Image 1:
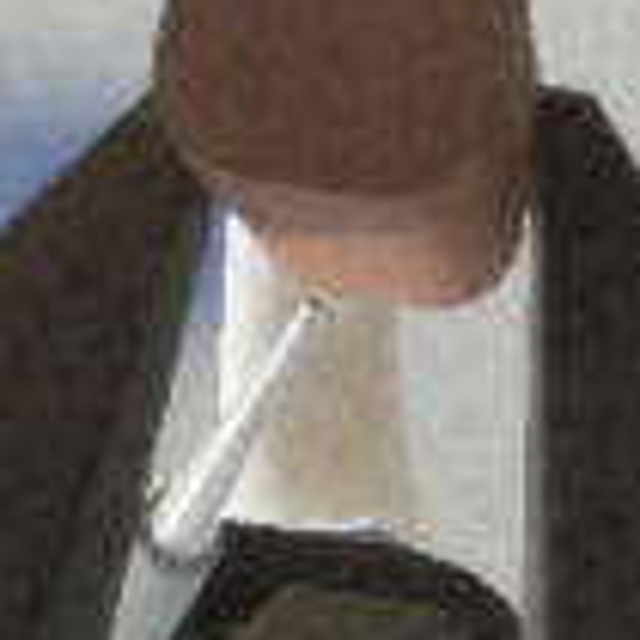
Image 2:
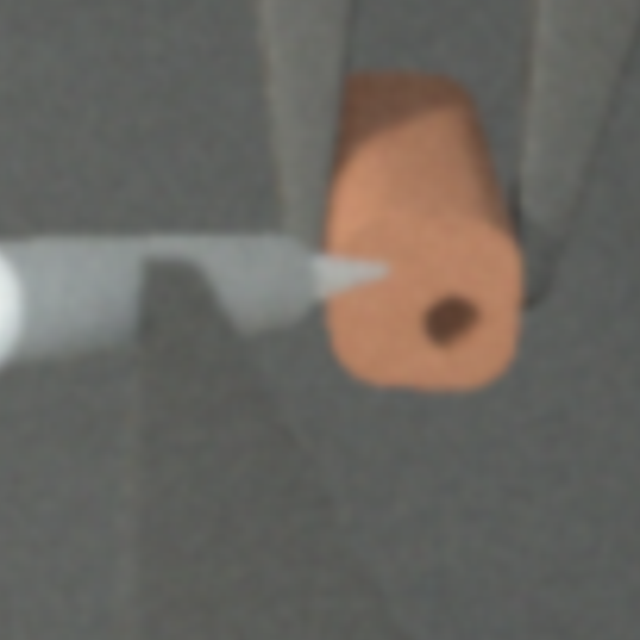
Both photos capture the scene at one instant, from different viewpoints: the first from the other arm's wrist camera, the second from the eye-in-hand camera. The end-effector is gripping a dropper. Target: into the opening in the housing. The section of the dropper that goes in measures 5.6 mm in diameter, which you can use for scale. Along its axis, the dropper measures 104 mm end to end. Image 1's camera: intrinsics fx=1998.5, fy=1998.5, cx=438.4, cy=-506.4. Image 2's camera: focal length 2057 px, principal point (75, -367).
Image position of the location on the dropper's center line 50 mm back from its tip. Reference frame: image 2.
(233, 284)

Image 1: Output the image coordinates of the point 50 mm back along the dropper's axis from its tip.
(145, 589)

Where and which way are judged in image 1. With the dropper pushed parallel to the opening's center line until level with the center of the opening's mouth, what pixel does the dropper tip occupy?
(293, 278)

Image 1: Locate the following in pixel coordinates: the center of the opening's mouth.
(446, 128)

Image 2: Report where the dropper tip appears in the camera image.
(384, 270)

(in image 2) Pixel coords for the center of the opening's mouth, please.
(453, 323)

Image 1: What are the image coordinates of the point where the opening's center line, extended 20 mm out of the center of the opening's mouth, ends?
(464, 185)

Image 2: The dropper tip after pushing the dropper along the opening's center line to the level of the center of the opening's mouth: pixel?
(376, 218)

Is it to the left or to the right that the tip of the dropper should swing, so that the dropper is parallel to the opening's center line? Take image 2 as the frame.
Left

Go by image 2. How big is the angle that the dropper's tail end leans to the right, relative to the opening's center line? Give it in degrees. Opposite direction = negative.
-14

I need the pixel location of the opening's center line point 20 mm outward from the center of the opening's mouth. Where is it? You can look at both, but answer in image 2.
(474, 427)

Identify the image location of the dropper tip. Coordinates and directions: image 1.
(313, 303)

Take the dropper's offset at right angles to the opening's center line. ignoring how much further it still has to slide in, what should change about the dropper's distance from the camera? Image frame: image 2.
make it farther

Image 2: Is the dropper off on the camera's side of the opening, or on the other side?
the camera's side

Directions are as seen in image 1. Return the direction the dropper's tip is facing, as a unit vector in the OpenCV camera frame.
[0.35, -0.76, -0.55]

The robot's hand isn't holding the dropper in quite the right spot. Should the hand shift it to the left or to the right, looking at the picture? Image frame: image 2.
It should shift it to the right.

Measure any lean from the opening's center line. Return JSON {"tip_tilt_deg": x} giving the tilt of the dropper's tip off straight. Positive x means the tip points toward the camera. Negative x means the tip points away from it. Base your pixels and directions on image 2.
{"tip_tilt_deg": -31}

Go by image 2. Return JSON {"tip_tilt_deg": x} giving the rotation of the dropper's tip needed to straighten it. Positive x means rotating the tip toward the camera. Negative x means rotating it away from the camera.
{"tip_tilt_deg": 31}
